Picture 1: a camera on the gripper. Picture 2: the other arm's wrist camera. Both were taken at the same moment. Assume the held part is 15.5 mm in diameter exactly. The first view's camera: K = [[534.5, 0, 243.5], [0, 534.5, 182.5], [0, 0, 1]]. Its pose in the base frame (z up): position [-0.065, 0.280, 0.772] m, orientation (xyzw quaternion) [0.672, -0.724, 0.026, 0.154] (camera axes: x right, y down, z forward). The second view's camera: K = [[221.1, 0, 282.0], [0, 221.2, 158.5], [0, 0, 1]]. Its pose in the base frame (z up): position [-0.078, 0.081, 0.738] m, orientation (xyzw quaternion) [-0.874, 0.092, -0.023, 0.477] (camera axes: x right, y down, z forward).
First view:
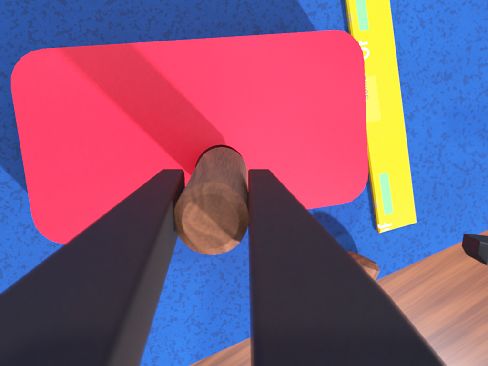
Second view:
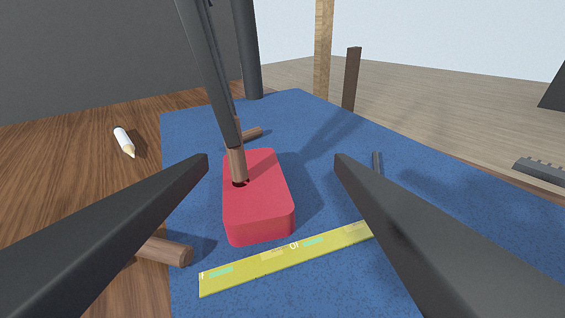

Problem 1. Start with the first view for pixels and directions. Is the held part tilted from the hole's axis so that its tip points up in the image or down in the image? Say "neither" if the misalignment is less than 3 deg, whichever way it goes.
neither
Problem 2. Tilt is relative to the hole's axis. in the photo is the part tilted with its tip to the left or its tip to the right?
right
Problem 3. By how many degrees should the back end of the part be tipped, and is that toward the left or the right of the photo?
15°, toward the right.
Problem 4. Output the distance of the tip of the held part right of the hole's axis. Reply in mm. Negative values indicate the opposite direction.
0.1
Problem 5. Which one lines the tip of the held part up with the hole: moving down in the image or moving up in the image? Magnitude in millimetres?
0.0 mm
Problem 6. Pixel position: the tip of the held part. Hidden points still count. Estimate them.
[222, 171]
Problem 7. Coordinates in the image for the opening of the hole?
[220, 170]
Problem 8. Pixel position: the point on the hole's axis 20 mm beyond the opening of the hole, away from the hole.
[236, 181]
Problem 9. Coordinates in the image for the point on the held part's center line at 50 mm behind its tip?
[212, 211]
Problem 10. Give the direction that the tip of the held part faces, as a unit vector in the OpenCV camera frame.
[0.00, -0.19, 0.98]
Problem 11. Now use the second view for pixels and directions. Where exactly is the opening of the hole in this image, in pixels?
[240, 181]
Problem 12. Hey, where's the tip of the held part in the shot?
[240, 180]
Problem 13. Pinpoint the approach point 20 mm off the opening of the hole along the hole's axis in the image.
[237, 163]
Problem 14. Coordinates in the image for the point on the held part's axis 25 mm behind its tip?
[236, 154]
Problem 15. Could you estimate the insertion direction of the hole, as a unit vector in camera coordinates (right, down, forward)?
[0.05, 0.84, 0.54]
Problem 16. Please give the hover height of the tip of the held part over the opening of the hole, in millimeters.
1.6 mm
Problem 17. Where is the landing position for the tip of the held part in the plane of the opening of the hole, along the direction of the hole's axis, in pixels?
[240, 181]
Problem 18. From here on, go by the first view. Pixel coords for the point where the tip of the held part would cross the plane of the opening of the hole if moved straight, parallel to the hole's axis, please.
[220, 170]
